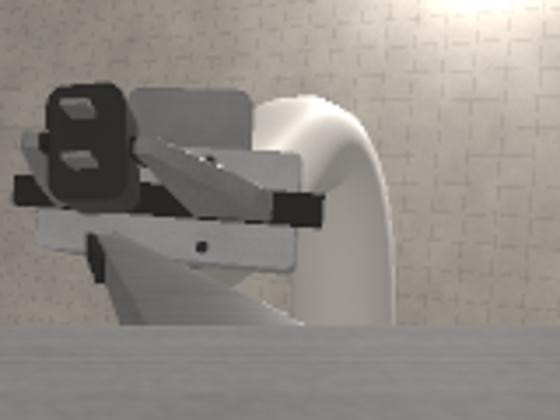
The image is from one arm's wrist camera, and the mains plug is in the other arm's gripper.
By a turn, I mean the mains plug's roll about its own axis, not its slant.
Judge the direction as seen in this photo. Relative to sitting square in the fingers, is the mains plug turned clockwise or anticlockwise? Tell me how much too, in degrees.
Anticlockwise, 7°
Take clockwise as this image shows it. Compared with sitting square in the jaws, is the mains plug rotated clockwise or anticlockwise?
Anticlockwise
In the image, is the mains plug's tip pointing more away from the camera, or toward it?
Toward
